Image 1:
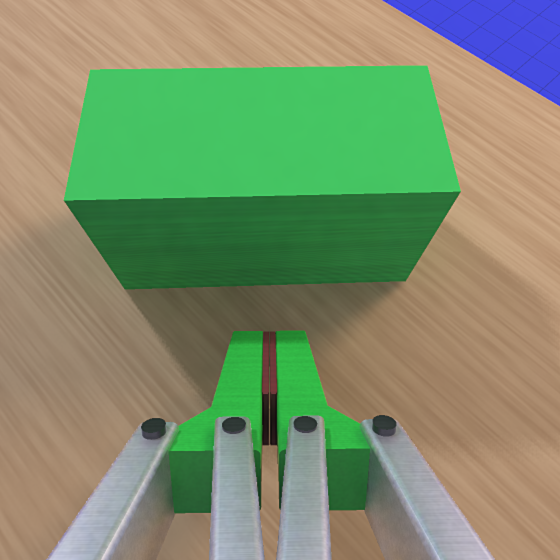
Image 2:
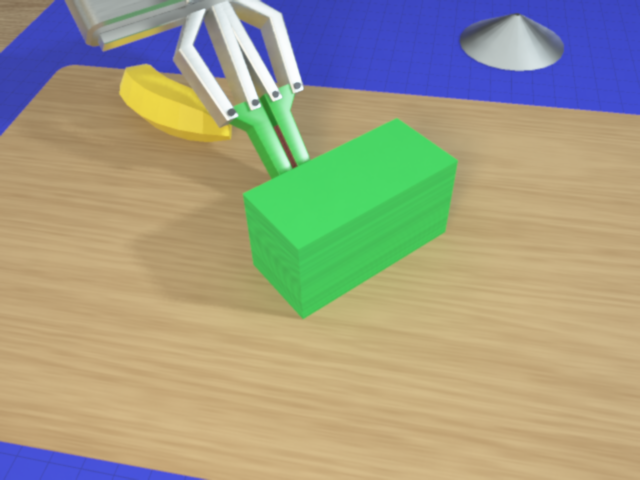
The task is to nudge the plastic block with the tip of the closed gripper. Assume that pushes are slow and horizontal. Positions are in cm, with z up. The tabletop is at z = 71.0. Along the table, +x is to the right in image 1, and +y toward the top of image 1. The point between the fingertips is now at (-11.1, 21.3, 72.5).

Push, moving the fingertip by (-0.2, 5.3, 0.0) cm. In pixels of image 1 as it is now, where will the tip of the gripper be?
(265, 204)

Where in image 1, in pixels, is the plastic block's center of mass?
(264, 186)

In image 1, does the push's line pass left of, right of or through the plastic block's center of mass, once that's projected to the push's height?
Through it

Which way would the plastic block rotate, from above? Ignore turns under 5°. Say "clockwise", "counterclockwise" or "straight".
straight

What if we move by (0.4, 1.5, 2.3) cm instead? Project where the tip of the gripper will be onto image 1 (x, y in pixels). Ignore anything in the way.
(284, 275)

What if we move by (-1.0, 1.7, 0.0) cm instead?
(239, 301)

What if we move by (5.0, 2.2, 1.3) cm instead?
(441, 268)

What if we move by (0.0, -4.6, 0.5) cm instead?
(267, 534)
